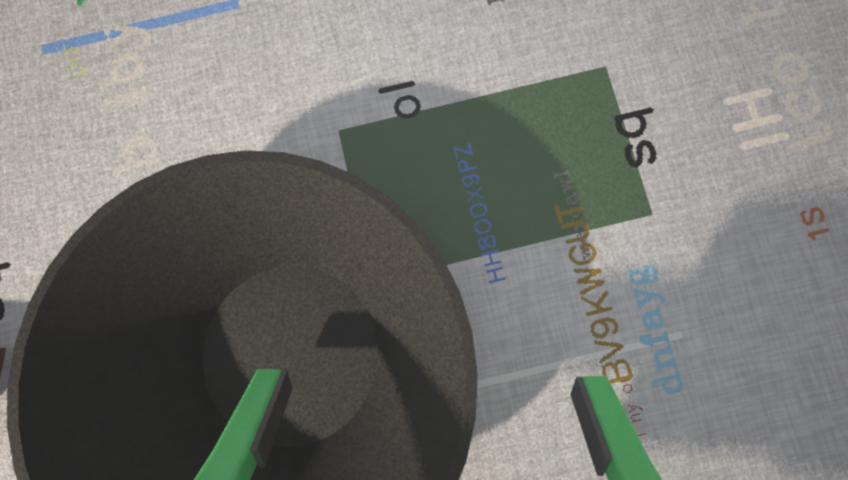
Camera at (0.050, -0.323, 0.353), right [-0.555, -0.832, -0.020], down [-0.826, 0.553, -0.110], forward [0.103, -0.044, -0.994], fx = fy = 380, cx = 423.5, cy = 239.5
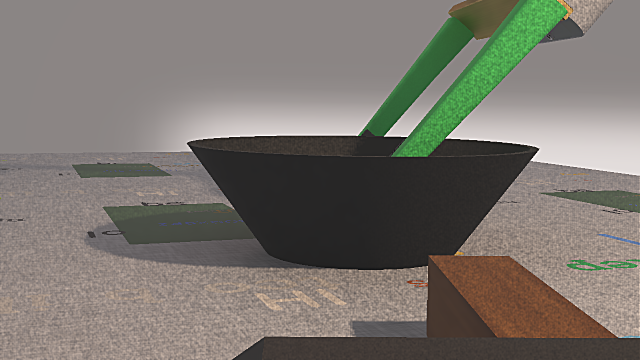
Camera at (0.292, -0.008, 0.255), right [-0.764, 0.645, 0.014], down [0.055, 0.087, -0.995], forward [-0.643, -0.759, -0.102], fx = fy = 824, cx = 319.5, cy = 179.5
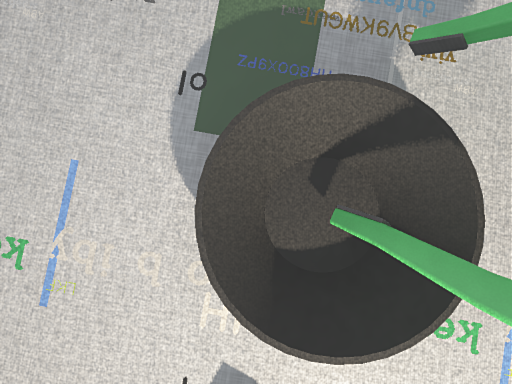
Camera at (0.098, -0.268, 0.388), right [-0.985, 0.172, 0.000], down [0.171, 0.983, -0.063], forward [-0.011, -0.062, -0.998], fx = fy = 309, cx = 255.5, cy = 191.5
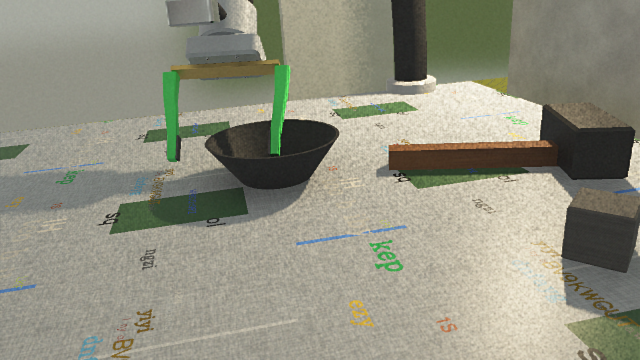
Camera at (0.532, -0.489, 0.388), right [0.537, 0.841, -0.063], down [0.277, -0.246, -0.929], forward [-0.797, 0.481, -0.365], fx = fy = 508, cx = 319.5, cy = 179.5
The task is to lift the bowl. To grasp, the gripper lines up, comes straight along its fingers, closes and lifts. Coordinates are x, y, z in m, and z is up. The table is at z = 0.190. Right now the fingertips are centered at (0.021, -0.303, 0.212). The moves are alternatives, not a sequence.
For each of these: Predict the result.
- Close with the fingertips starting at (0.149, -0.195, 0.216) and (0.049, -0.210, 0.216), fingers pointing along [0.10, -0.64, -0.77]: A finger hits the bowl on the way in.
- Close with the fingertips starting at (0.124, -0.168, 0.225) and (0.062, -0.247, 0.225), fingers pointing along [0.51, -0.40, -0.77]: It swings in the fingers, since they grip too far from its center of mass.
